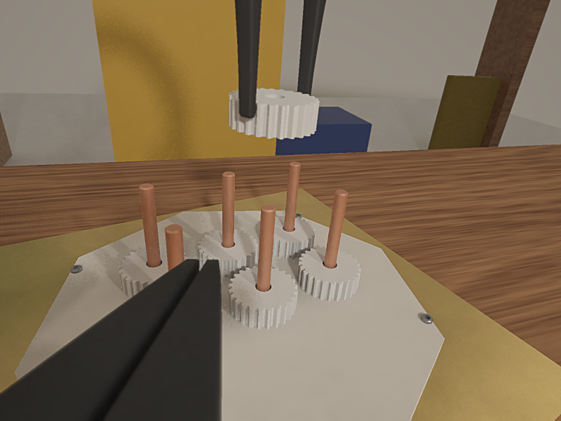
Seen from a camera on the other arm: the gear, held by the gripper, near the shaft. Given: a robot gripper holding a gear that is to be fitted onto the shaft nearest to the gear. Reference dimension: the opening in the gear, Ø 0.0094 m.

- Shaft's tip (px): (268, 207)
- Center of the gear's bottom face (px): (272, 126)
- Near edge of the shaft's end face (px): (268, 210)
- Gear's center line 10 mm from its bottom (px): (273, 103)
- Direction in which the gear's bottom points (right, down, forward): [-0.08, 0.89, 0.45]
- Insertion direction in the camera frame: [-0.07, 0.89, 0.46]
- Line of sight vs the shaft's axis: 62.6 degrees
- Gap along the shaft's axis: 41.5 mm
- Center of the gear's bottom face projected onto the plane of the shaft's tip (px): (267, 206)
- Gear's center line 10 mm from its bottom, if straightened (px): (273, 103)
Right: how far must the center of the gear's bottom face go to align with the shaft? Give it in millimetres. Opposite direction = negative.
0.7
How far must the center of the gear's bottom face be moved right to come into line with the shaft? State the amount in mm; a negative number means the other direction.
0.7
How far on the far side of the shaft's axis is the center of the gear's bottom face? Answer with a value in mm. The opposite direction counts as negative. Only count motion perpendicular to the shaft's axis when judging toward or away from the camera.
0.5
